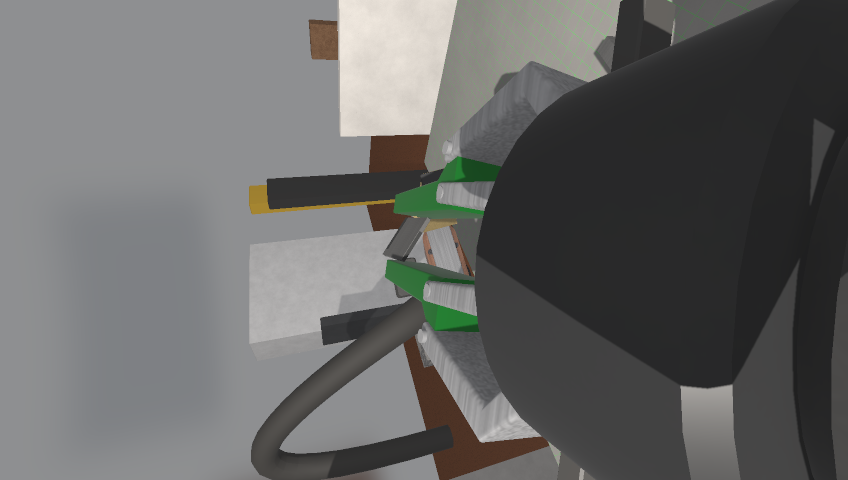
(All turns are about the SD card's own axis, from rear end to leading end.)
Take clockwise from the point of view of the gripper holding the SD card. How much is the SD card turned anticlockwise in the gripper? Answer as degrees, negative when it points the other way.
-26

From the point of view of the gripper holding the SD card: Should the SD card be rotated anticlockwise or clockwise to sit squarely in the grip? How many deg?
anticlockwise, 26°
